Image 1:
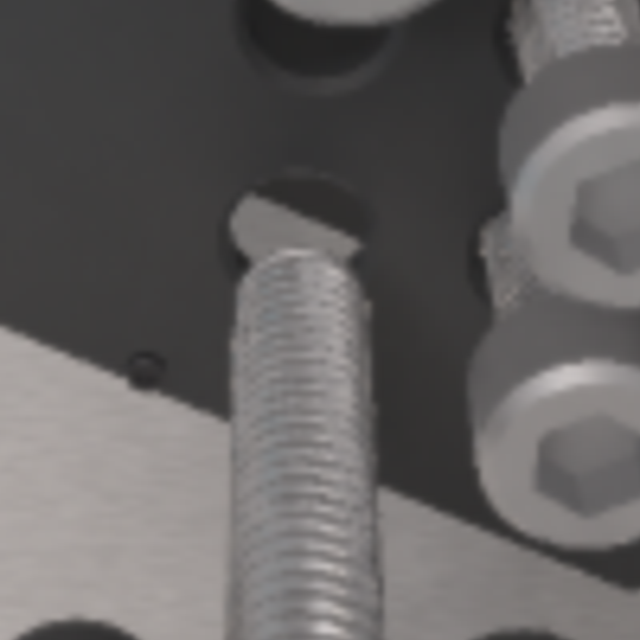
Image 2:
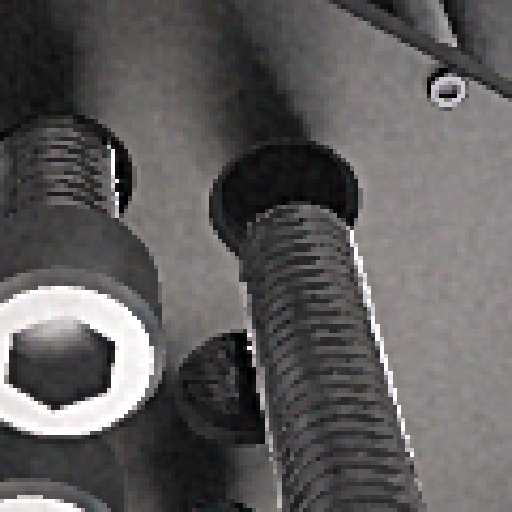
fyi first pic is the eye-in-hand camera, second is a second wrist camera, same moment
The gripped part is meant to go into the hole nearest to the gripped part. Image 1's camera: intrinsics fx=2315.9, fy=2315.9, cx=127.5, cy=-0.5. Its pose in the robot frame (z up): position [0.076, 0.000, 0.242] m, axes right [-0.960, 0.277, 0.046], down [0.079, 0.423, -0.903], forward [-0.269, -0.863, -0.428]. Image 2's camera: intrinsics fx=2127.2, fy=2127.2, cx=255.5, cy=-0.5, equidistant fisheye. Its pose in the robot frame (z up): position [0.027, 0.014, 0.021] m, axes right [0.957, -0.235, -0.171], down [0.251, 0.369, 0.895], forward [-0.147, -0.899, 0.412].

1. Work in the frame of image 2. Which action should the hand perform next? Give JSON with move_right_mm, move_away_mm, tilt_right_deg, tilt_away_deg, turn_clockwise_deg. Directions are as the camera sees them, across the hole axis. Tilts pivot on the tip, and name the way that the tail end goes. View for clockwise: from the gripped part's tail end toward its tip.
{"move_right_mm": -0.1, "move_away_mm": 0.3, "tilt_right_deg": -1, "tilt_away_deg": 0, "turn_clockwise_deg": 0}

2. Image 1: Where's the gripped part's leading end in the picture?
(301, 299)

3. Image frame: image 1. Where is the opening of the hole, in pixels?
(299, 242)

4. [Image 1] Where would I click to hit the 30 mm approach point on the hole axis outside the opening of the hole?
(305, 431)

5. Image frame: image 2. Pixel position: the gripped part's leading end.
(295, 250)

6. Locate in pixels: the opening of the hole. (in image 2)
(285, 204)

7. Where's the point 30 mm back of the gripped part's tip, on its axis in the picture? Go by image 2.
(335, 434)

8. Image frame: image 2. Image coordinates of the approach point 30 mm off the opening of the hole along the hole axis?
(318, 373)

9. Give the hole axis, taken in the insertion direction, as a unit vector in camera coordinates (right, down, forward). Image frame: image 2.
[-0.09, -0.43, 0.90]

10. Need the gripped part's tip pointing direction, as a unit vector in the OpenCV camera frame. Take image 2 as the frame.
[-0.10, -0.43, 0.90]

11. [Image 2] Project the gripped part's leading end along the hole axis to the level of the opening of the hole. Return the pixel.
(285, 201)

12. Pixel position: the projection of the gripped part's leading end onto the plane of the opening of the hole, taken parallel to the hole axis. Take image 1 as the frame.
(299, 245)
